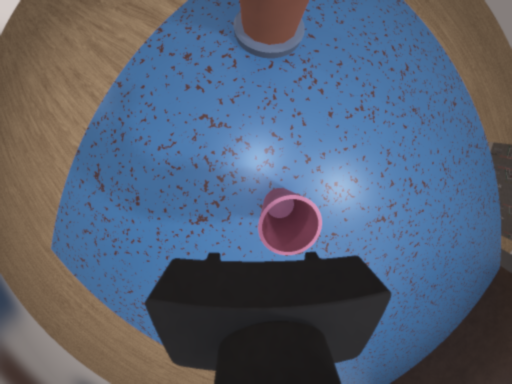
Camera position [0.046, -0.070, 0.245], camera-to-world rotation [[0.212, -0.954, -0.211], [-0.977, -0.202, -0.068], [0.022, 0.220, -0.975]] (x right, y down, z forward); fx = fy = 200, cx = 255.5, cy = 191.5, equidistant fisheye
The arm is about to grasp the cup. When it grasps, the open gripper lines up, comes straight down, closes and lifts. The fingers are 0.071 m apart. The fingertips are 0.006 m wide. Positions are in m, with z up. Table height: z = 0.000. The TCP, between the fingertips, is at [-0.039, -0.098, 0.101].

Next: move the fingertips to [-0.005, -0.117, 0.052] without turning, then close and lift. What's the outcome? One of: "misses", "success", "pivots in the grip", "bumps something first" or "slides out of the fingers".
success
